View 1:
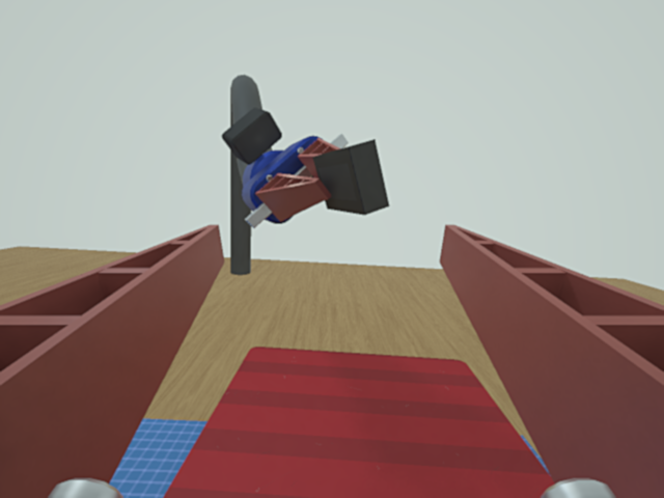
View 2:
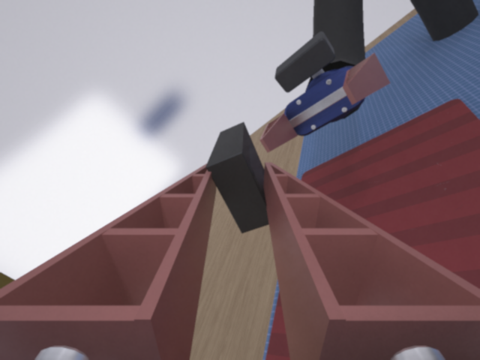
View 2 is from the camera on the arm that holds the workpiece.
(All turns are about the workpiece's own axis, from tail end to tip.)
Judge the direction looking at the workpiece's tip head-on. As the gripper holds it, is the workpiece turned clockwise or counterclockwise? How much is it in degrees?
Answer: clockwise, 23.7 deg
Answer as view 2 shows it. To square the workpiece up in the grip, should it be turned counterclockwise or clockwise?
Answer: clockwise
